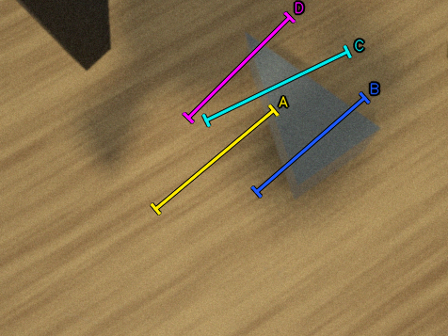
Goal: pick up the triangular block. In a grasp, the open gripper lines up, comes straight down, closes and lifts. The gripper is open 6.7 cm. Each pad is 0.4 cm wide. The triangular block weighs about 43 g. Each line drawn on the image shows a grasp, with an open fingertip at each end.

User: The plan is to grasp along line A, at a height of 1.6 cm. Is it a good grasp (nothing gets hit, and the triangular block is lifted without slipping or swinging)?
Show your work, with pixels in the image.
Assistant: Open fingertips: [155, 209] and [273, 110]
Way in: a finger hits the triangular block at [285, 88].
Answer: No
